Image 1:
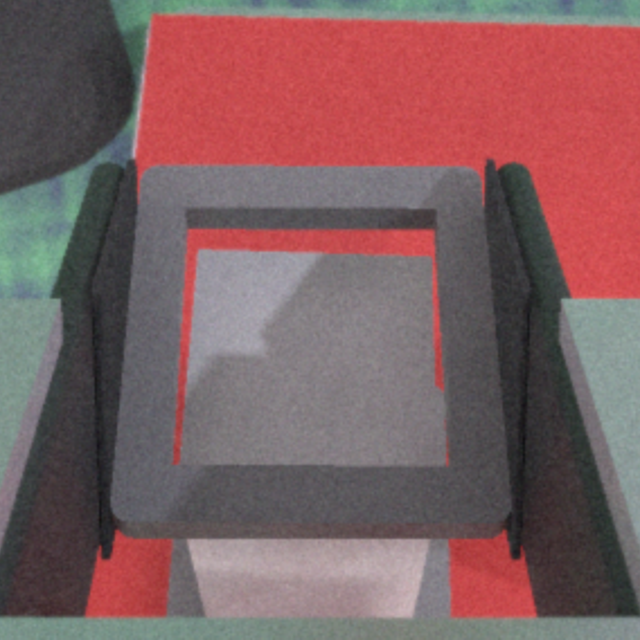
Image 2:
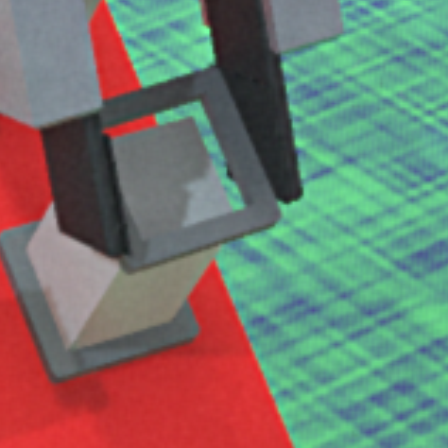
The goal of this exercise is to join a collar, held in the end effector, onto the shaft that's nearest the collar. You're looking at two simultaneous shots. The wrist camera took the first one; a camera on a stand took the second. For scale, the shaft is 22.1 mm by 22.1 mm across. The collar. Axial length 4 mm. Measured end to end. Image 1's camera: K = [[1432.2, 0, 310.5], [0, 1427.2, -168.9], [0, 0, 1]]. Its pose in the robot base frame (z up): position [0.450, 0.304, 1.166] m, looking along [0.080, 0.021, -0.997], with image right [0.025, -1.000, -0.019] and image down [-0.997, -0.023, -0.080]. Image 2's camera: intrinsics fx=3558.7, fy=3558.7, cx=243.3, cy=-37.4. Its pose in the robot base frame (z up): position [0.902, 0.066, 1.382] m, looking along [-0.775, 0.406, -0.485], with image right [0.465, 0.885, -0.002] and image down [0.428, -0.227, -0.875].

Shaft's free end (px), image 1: (311, 370)
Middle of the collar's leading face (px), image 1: (310, 348)
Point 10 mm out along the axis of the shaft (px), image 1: (311, 327)
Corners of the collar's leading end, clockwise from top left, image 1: (144, 187), (476, 188), (507, 540), (113, 539)
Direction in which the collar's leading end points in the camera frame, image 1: [-0.01, 0.69, 0.72]
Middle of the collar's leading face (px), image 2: (168, 173)
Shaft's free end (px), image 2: (161, 184)
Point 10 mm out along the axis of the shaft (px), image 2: (175, 161)
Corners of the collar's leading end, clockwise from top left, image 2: (57, 120), (211, 73), (278, 226), (124, 277)
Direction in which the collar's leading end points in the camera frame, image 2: [-0.29, 0.41, 0.87]
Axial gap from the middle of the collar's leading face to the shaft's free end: 5 mm
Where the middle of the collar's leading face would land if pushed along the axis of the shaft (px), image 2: (161, 184)
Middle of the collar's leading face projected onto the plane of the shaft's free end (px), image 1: (310, 368)

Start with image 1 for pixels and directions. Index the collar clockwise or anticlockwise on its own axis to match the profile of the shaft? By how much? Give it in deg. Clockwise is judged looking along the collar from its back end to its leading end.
Clockwise, 2°

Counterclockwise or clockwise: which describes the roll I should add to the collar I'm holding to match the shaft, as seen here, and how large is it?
Clockwise, 2°.

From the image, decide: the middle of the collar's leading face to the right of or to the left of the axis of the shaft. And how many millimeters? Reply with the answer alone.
0 mm

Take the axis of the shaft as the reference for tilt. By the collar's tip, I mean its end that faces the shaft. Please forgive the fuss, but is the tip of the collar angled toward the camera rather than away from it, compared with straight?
Yes

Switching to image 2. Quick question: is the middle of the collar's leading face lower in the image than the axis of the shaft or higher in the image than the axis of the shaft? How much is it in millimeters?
0 mm
